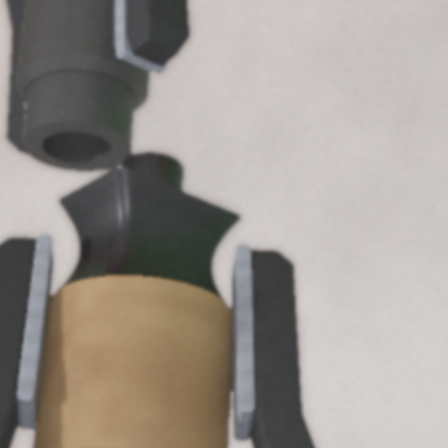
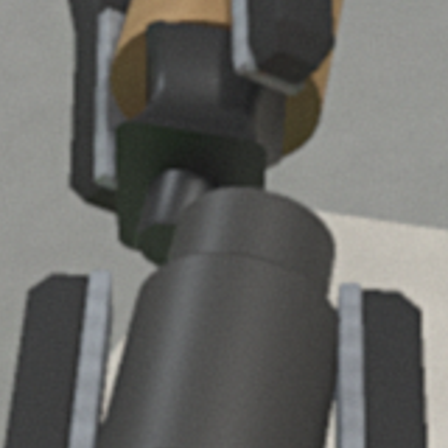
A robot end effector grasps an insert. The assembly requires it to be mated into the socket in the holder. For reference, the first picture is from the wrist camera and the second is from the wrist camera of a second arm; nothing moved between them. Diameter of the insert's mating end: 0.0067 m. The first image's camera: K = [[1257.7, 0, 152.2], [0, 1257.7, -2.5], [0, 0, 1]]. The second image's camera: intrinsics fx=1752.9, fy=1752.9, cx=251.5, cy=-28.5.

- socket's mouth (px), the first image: [77, 148]
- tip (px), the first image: [153, 165]
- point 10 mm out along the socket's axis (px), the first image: [69, 234]
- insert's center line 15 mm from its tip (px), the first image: [142, 300]
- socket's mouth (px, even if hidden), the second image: [256, 241]
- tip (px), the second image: [176, 249]
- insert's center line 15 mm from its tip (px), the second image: [212, 106]
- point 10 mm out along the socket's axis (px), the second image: [277, 141]
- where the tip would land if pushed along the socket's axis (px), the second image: [170, 274]
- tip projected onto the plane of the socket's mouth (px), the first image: [154, 144]
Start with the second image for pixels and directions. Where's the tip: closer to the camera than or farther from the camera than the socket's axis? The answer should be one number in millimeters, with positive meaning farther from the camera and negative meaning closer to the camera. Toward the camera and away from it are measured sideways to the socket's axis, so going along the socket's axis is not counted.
6.4
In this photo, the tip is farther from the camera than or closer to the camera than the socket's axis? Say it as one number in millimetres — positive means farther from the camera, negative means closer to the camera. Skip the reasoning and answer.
6.4
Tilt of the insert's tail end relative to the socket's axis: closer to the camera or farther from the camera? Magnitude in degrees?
1 deg closer
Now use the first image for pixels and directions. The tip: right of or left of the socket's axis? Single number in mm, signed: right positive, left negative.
8.3
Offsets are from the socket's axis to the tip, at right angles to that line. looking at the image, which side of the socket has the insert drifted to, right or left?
right
